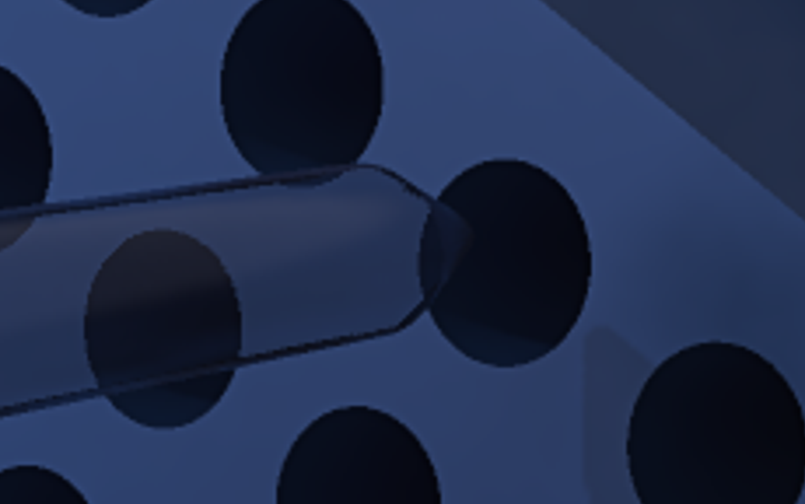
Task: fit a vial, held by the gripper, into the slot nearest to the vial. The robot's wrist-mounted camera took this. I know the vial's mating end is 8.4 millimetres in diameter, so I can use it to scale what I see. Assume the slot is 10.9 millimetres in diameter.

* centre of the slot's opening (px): [503, 263]
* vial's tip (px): [455, 235]
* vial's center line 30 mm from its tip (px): [46, 305]
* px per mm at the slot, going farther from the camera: 15.8
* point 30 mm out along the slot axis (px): [77, 262]
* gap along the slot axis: 8.4 mm
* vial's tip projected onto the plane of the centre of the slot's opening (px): [558, 236]
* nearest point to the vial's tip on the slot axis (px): [398, 262]

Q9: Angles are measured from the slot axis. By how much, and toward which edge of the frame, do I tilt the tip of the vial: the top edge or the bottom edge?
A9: 6° toward the bottom edge

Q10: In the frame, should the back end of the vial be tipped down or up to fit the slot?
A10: up

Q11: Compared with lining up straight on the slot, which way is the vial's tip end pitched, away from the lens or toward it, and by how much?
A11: Away from the lens, 5°

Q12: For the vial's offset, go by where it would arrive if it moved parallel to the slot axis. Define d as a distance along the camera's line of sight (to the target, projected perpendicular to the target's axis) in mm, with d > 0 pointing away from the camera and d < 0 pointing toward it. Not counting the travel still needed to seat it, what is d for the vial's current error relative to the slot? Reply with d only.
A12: -3.4

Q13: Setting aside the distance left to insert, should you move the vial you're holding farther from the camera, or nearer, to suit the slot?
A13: Farther
